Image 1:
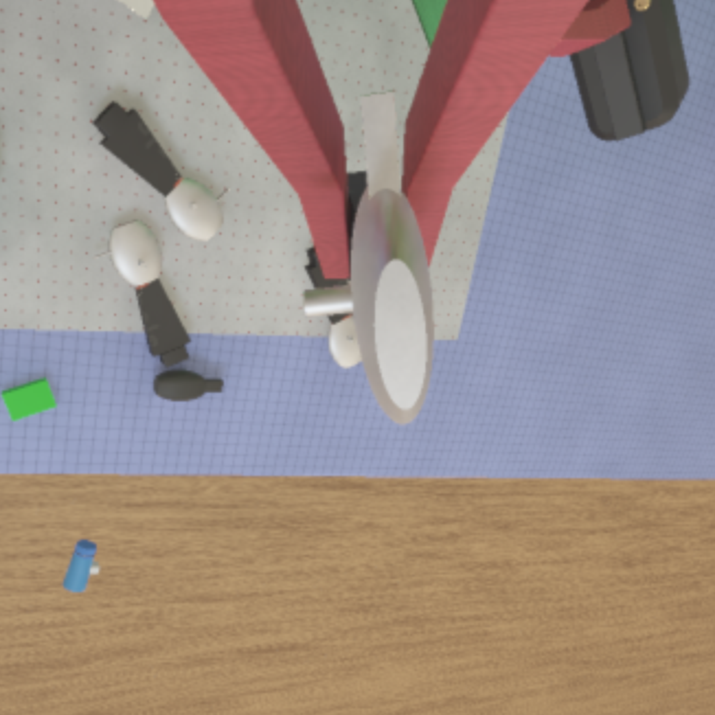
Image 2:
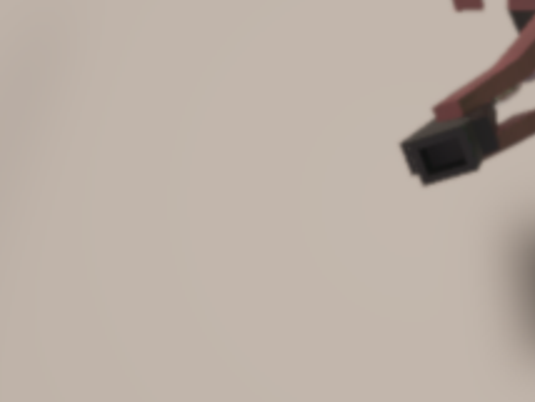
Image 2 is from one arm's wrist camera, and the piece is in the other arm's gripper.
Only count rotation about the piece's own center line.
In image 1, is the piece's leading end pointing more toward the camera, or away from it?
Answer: away
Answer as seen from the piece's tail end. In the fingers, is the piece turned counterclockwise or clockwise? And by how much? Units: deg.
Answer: counterclockwise, 4°
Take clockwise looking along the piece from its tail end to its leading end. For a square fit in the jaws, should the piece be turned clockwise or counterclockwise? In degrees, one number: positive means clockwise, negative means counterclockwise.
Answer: 4
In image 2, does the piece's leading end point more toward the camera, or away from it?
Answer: toward
